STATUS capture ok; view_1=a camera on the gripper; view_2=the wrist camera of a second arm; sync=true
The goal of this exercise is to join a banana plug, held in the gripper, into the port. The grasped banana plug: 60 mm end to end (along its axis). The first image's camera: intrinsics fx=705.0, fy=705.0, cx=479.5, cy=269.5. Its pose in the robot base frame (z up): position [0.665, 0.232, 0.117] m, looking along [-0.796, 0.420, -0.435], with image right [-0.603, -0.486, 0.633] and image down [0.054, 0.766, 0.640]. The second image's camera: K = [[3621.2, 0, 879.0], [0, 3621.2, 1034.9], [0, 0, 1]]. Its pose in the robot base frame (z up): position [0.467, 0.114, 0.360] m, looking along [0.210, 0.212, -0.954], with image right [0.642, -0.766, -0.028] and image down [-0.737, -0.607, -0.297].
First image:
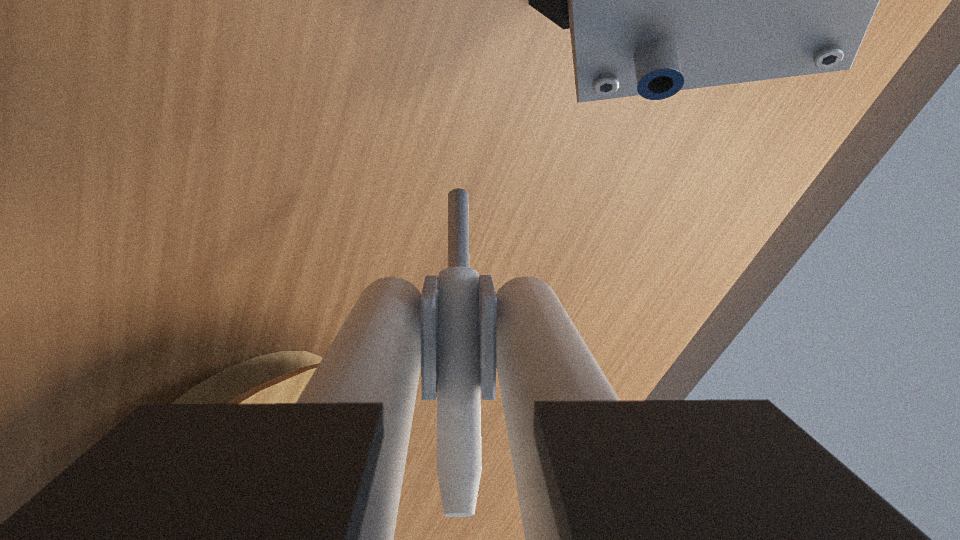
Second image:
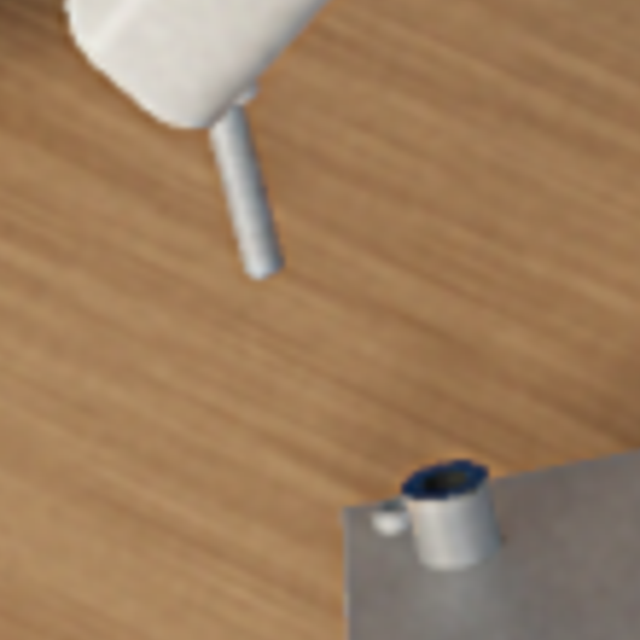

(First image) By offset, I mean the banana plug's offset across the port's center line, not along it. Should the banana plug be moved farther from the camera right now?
No
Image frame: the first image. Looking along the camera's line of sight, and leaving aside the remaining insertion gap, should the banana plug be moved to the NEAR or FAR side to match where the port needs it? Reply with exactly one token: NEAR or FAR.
NEAR
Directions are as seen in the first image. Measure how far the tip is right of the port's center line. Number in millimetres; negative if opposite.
-38.2
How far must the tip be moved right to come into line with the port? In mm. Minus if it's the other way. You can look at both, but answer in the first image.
+38.2
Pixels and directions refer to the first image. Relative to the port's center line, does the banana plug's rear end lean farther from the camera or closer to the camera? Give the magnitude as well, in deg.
0°
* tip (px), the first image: (458, 192)
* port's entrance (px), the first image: (660, 84)
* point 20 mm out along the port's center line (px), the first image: (676, 181)
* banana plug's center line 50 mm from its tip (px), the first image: (458, 452)
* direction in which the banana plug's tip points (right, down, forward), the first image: [-0.02, -0.90, 0.44]
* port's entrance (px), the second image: (444, 480)
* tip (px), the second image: (266, 272)
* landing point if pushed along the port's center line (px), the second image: (286, 349)
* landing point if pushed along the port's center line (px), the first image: (458, 157)
